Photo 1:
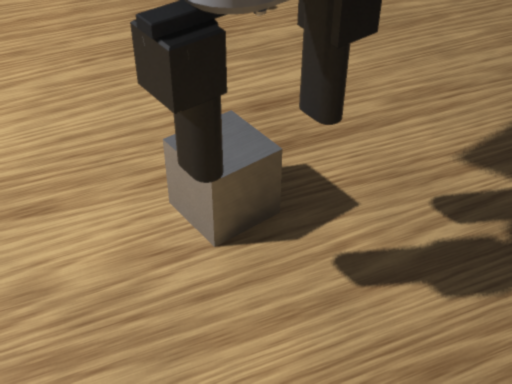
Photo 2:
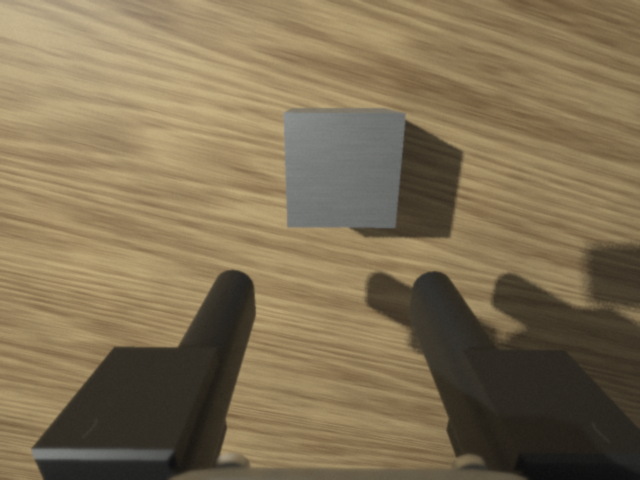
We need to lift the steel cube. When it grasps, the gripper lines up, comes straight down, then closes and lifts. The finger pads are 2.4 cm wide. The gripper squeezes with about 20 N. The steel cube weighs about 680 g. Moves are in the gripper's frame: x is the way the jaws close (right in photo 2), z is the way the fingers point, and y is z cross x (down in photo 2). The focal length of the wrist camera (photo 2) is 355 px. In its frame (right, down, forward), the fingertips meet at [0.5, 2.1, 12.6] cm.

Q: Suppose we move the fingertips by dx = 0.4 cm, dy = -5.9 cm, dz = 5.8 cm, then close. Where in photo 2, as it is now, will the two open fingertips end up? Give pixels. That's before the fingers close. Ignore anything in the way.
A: [278, 113] and [403, 114]

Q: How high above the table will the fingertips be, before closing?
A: 1.5 cm

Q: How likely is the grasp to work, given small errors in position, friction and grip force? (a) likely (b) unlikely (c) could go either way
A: a

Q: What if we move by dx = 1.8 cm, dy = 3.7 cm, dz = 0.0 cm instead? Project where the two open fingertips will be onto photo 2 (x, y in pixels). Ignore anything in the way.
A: [307, 380] and [446, 381]
